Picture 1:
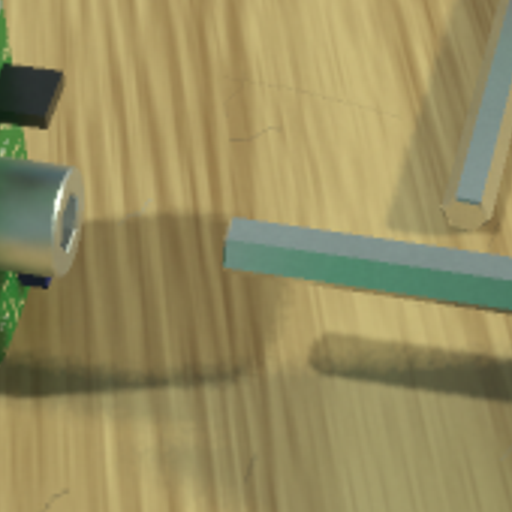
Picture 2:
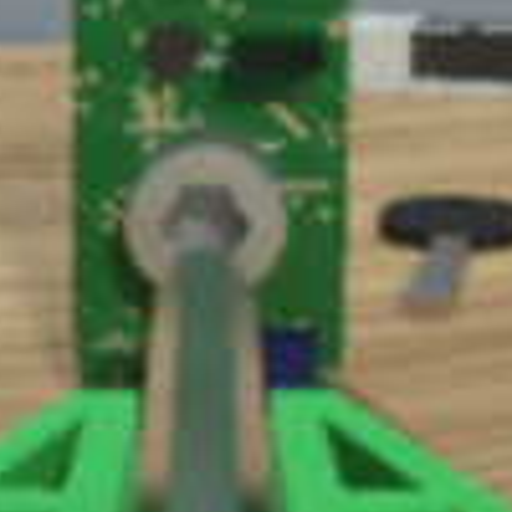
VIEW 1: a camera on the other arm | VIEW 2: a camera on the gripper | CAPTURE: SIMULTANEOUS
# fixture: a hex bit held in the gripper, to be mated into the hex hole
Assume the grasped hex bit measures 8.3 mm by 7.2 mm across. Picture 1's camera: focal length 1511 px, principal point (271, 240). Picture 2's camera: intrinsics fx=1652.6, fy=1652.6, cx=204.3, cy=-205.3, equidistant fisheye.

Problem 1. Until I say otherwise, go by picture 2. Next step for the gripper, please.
It's lined up and straight, so push it straight in.

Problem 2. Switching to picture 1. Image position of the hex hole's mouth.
(69, 222)

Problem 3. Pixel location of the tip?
(227, 244)

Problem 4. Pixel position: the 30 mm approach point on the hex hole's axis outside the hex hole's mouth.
(279, 252)

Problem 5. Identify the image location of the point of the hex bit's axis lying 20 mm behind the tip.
(369, 265)

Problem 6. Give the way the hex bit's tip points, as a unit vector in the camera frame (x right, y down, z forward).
[-0.98, -0.14, 0.11]

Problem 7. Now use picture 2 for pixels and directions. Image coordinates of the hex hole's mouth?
(205, 224)

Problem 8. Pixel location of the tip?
(205, 289)

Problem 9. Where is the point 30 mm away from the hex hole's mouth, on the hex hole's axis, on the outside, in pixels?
(205, 317)

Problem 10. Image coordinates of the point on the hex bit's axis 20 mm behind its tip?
(204, 368)

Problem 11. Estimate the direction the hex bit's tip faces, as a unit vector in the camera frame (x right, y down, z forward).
[0.00, 0.00, 1.00]

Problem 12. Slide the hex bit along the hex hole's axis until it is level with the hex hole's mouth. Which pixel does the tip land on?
(205, 223)

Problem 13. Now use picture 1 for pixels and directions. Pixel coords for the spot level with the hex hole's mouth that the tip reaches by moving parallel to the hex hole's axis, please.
(69, 222)
